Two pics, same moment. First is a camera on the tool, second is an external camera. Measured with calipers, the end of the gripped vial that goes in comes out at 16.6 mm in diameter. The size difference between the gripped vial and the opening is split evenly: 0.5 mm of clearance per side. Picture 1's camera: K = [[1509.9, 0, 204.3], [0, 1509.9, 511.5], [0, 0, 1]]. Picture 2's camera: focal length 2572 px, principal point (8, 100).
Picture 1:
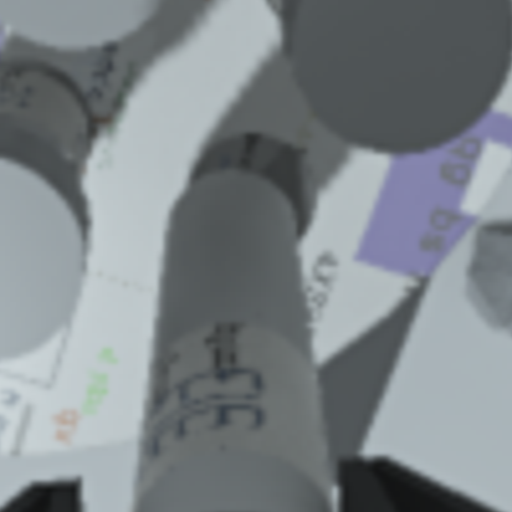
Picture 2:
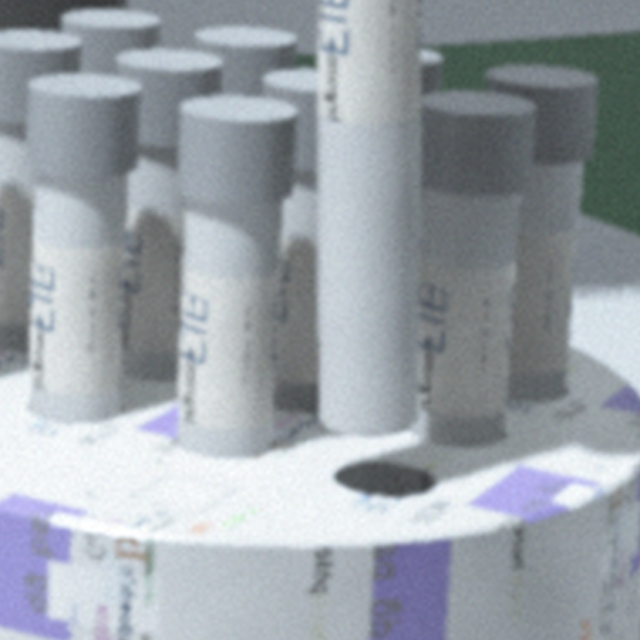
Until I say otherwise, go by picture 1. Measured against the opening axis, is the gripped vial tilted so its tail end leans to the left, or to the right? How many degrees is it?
3 deg left

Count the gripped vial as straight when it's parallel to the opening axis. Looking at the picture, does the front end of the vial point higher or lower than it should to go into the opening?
higher

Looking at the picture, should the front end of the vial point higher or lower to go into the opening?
lower

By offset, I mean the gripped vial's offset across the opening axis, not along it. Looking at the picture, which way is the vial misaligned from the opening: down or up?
Down
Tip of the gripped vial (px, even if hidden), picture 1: (231, 232)
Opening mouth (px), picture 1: (250, 200)
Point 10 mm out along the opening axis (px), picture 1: (255, 220)
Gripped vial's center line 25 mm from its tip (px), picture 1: (231, 301)
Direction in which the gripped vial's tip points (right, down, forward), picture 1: [0.01, -0.47, 0.88]
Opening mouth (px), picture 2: (385, 479)
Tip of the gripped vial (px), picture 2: (368, 421)
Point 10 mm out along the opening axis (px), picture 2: (388, 423)
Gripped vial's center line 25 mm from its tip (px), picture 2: (369, 279)
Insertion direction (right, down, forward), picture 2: [-0.02, 0.98, 0.21]
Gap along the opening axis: 10 mm
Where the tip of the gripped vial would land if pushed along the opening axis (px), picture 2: (365, 480)
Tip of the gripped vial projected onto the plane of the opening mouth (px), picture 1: (227, 211)

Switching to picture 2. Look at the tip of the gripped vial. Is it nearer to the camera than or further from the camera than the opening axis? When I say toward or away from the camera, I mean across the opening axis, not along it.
Nearer
